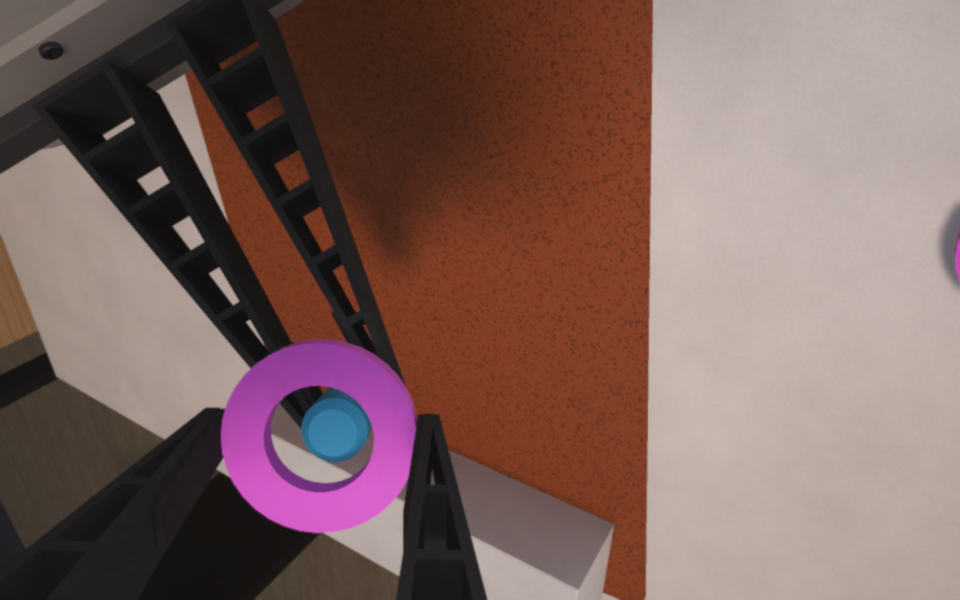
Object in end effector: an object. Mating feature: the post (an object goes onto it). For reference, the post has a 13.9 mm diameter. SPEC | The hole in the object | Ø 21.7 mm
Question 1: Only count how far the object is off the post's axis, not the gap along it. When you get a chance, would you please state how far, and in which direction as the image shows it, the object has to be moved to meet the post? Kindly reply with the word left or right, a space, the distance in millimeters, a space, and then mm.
right 1.2 mm

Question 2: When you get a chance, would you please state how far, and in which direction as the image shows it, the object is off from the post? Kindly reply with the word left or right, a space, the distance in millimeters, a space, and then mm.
left 1.2 mm

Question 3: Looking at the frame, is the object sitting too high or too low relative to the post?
Too high

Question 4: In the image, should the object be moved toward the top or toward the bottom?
Bottom

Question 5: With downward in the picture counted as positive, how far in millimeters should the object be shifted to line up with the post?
+1.0 mm
